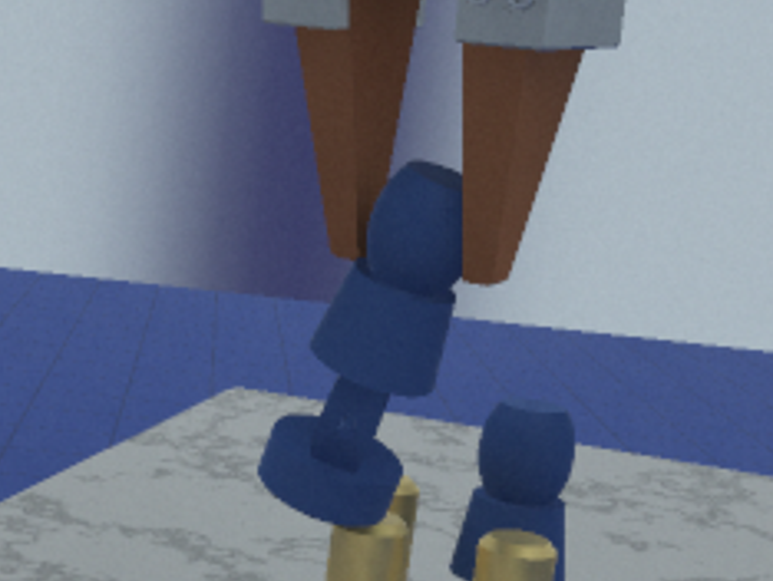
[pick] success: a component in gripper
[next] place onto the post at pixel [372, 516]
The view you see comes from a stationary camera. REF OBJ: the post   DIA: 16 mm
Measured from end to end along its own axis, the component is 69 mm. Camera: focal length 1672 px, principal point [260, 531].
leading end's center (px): [322, 490]
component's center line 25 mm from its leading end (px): [364, 383]
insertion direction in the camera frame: [-0.11, 0.96, 0.27]
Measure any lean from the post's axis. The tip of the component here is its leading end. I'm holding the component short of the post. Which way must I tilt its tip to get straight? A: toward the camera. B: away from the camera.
A
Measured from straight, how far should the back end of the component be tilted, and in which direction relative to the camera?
11°, away from the camera
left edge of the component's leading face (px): [257, 467]
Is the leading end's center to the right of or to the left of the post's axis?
left
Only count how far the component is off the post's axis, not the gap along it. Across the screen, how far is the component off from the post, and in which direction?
10.9 mm to the left
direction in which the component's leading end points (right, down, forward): [-0.32, 0.83, 0.45]
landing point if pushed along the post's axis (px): [319, 510]
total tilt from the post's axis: 17°
